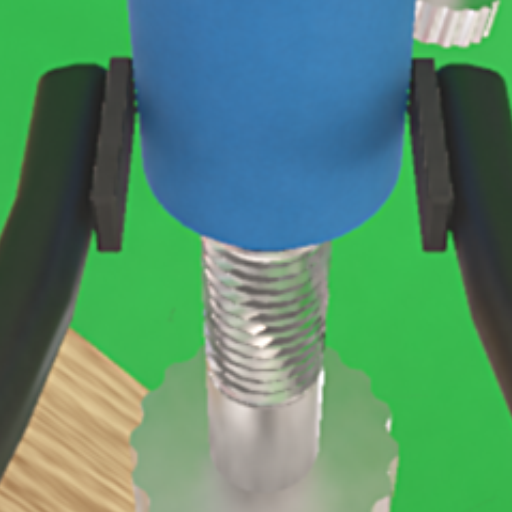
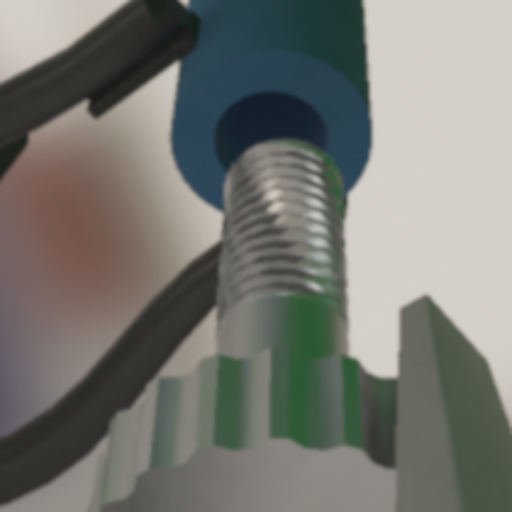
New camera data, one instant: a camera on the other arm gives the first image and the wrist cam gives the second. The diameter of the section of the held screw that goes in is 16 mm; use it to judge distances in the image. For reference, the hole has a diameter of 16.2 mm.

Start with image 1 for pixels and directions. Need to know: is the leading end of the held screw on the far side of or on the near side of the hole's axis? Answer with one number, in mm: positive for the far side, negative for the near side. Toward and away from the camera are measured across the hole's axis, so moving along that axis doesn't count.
2.0
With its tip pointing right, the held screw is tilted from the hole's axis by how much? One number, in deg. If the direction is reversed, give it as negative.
1
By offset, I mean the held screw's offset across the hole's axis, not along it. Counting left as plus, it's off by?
0.6 mm
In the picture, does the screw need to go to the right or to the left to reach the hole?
It needs to go to the right.
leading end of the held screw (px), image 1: [266, 204]
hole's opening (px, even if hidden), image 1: [272, 149]
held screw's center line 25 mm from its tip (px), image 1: [265, 331]
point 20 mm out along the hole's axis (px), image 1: [272, 263]
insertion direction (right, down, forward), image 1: [0.00, -0.73, -0.69]
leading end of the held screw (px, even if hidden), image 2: [284, 186]
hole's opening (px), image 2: [271, 142]
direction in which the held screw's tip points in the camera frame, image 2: [0.04, -0.72, 0.69]
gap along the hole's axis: 11.6 mm
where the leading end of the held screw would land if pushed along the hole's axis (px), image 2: [285, 137]
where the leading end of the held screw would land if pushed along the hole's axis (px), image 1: [266, 136]
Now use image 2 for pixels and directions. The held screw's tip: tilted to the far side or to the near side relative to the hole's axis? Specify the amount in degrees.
0 degrees
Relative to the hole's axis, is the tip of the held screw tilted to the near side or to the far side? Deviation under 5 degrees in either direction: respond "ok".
ok
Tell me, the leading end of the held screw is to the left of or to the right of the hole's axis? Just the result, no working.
right
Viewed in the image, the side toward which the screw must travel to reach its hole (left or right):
Left
